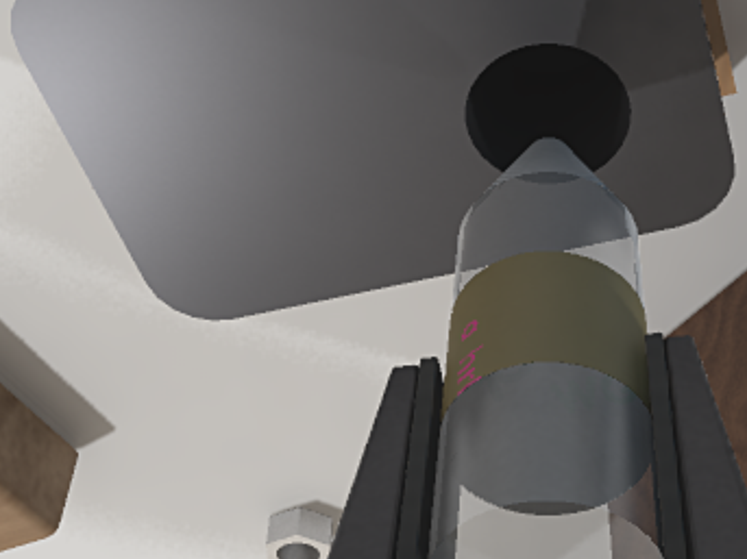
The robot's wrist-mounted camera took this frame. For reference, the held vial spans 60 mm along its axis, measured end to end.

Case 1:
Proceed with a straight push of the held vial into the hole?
Yes. It's lined up and straight, so guide it straight in.
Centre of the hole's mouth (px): [548, 116]
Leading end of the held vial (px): [548, 154]
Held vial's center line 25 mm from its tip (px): [548, 293]
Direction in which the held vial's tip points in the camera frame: [0.00, -0.55, 0.83]
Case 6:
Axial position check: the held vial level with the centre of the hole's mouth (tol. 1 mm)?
No
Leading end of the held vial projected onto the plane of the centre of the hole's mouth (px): [548, 119]
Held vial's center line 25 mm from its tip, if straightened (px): [549, 293]
